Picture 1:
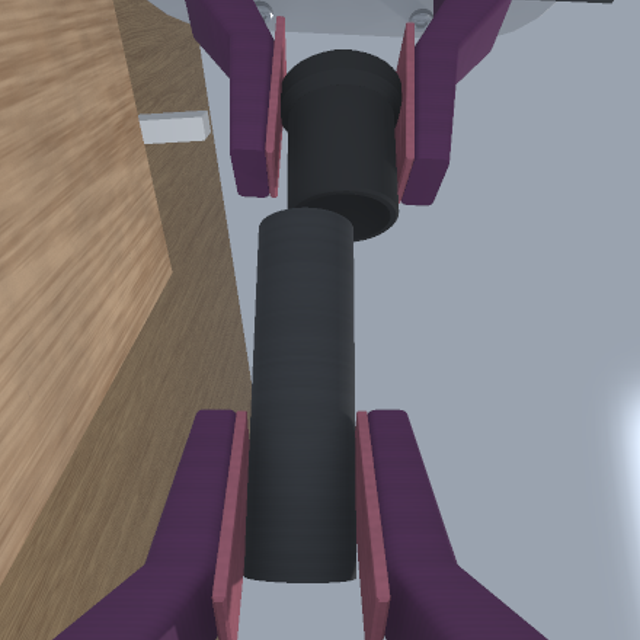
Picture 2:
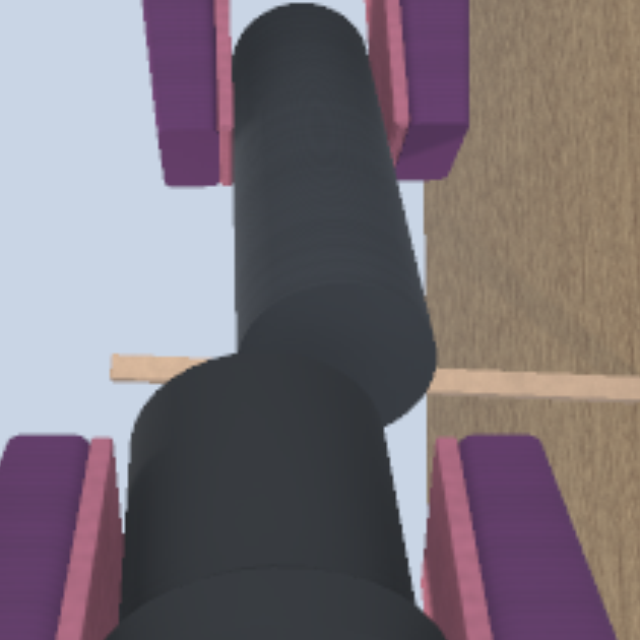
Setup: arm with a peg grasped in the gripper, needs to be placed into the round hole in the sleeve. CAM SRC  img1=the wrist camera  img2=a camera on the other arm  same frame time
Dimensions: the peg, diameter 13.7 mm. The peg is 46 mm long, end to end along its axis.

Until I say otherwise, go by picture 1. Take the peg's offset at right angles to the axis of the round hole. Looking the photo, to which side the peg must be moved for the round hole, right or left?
Right
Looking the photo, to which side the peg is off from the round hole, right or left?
Left
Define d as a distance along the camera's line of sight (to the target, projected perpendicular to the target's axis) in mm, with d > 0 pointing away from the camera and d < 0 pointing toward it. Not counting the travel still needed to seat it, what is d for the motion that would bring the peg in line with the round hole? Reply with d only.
3.8
